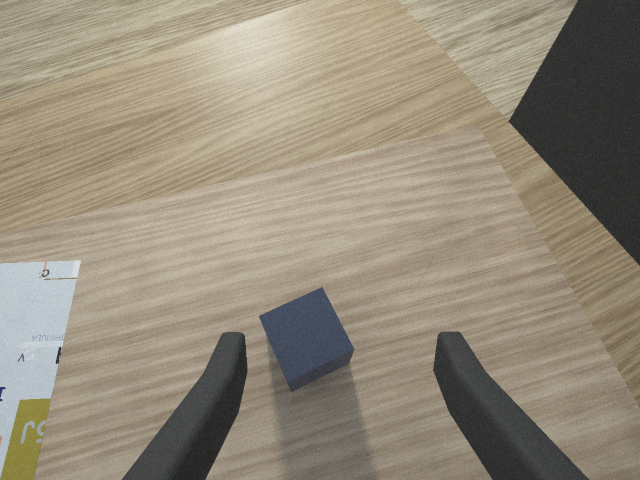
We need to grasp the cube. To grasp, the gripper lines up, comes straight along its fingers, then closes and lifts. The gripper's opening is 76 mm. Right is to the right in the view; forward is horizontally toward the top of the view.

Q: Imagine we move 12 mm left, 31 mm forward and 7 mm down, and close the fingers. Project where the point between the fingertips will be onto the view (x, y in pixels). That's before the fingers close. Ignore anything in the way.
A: (312, 286)

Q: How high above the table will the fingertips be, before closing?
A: 44 mm

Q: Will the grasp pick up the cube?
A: No.
